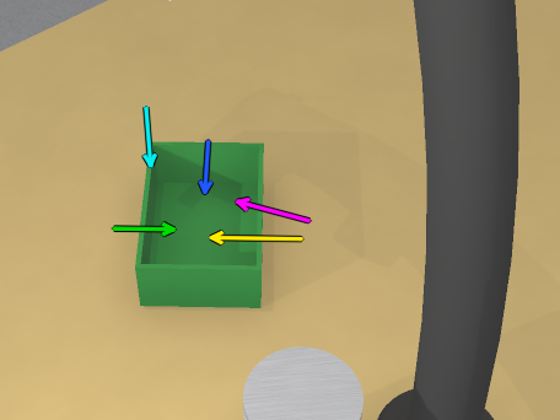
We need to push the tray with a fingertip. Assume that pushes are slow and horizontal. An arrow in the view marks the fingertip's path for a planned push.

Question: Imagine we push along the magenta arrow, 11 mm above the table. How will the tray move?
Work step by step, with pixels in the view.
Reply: The push goes from [308, 220] to [237, 201].
In the view, it goes mostly left.
The center of mass is at [203, 227]. Projected to the push's height, it's at [204, 233].
The push's line passes above the center of mass.
Pushing left, above the center of mass, turns it counterclockwise.
Answer: It slides, and turns counterclockwise by about 20° (seen from above).
